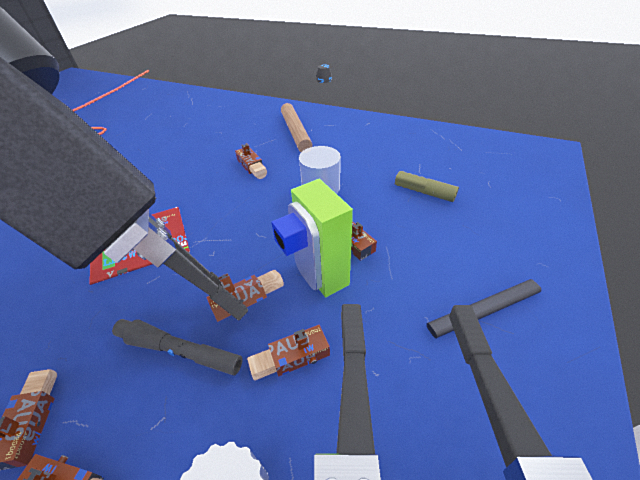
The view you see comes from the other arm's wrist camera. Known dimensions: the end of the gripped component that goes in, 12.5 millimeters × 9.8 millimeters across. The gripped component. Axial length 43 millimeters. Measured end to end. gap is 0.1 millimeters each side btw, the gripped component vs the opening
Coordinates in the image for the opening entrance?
[279, 239]
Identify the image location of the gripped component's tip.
[279, 276]
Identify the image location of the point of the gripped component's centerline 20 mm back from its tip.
[249, 291]
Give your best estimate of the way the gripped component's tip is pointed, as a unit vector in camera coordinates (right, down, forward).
[0.86, -0.40, 0.33]
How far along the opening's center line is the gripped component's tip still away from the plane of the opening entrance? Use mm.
4 mm
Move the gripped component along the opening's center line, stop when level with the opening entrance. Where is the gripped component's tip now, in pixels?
[285, 273]
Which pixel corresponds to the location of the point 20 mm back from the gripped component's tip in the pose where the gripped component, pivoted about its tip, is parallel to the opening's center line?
[249, 291]
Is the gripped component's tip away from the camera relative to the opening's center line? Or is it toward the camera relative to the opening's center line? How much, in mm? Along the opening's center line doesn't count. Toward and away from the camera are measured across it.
Unclear from this view: somewhere between 17 mm away and 27 mm away. I'd look again from closer, or from another side.
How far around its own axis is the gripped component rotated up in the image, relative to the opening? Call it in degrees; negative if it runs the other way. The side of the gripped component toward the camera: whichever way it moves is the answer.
28
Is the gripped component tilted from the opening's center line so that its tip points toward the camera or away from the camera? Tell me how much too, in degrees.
0°
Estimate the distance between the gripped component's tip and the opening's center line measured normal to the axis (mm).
31
